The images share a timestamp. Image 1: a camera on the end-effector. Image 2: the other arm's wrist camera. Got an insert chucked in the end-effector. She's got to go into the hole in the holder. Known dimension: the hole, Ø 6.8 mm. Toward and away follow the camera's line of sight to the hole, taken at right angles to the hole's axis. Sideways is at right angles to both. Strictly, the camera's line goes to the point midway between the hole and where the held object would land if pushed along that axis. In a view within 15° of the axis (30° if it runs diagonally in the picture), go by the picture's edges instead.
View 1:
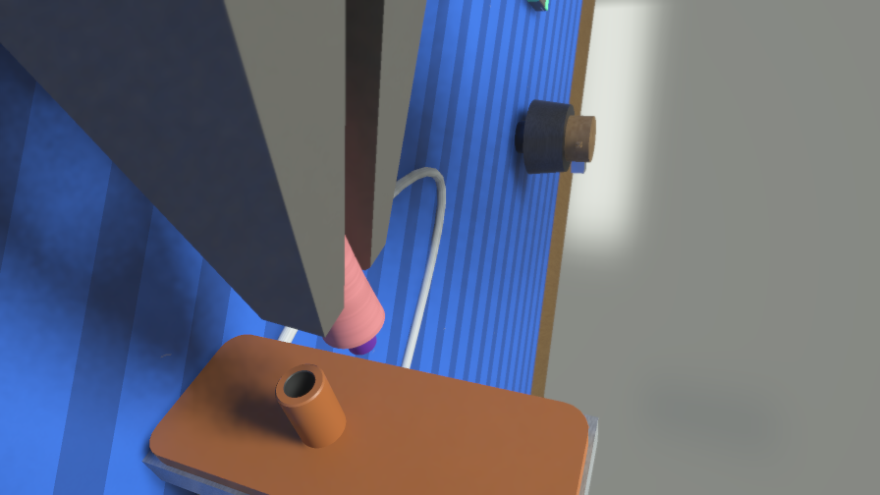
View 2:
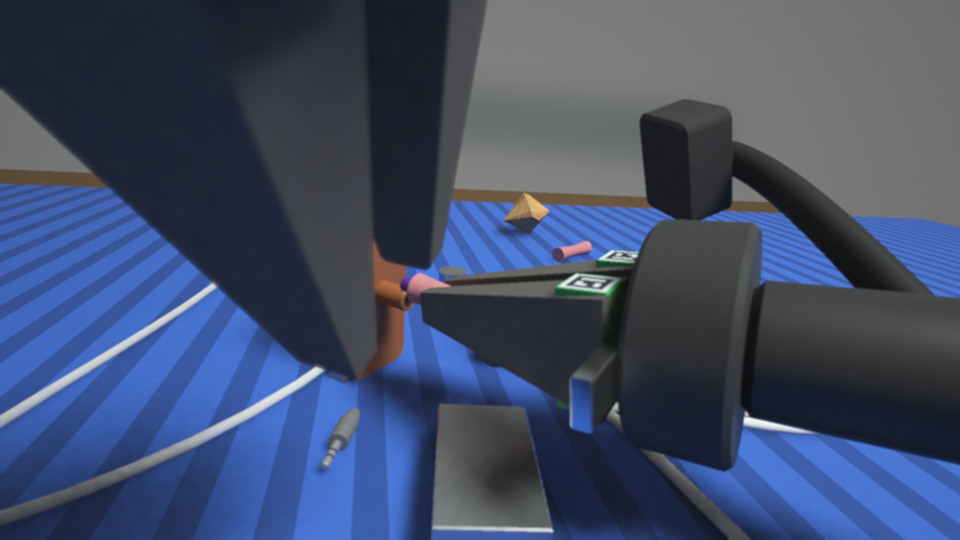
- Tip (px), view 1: (362, 343)
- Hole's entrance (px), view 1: (299, 383)
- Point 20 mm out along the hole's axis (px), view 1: (265, 323)
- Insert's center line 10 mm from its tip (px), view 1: (348, 313)
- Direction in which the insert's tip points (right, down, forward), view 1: [0.20, 0.74, 0.64]
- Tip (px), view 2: (404, 283)
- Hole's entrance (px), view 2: (408, 300)
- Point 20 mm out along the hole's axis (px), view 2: (442, 311)
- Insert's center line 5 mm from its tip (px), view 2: (413, 286)
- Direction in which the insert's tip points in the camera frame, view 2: [-0.86, -0.25, 0.45]
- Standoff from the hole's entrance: 5 mm
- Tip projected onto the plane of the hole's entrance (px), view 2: (395, 281)
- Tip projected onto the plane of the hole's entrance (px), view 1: (368, 358)

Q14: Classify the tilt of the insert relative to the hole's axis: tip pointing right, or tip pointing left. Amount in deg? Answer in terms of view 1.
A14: 2.1 degrees right
